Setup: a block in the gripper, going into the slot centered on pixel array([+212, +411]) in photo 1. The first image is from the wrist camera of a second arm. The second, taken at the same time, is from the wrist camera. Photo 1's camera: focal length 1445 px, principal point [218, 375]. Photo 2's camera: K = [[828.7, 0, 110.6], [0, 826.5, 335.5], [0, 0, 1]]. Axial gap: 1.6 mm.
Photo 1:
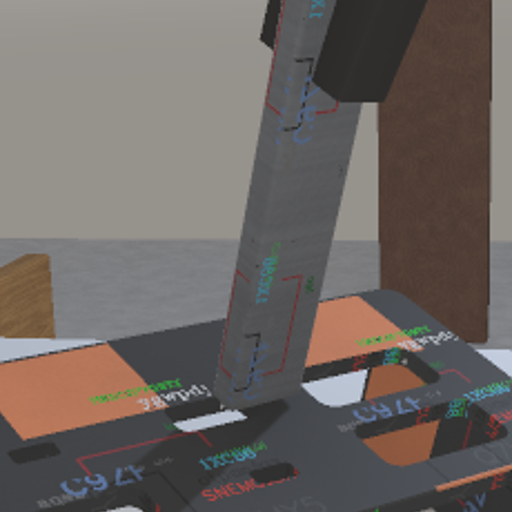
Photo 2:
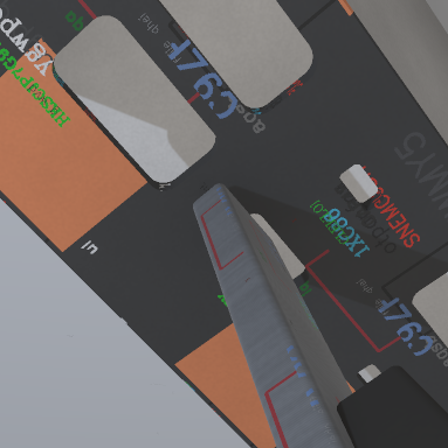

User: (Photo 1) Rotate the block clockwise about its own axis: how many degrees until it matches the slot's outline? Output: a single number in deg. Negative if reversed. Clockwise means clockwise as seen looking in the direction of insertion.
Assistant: 0
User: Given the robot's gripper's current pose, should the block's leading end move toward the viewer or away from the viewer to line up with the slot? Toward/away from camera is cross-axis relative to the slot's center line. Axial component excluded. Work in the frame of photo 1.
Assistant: toward
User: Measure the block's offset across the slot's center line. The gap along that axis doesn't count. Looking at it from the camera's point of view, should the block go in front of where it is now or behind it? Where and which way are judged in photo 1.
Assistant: front
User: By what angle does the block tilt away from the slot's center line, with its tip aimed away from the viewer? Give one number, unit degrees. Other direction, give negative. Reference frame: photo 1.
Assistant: 4
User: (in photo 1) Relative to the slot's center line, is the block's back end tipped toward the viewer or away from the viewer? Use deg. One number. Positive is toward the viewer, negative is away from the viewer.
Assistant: 4
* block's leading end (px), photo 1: [256, 393]
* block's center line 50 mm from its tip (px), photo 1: [300, 169]
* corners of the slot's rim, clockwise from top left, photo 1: [160, 409], [240, 391], [264, 414], [183, 433]
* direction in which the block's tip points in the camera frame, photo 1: [-0.14, 0.80, 0.58]
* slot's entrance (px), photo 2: [266, 257]
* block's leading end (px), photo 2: [233, 224]
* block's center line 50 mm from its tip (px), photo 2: [296, 367]
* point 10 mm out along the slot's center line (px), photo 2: [274, 280]
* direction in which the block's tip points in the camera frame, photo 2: [-0.04, -0.50, 0.86]
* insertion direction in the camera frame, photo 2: [0.02, -0.51, 0.86]
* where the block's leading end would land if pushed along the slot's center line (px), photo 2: [232, 221]
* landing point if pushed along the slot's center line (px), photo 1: [255, 400]
